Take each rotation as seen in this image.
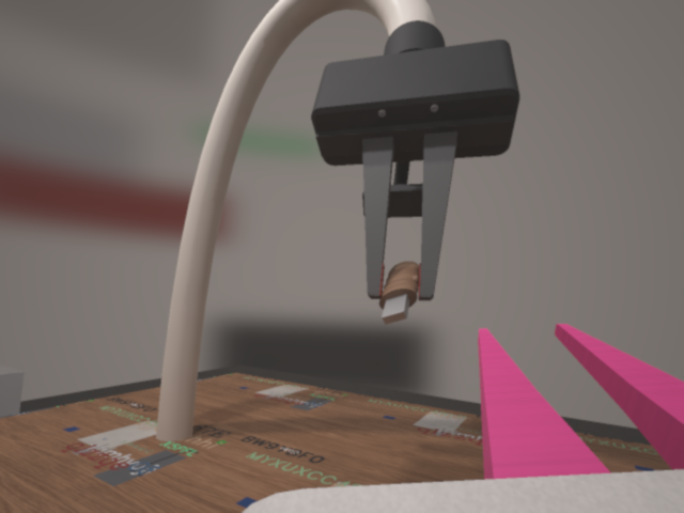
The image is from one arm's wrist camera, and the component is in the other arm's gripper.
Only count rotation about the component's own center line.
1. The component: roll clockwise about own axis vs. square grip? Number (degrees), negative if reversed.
-20
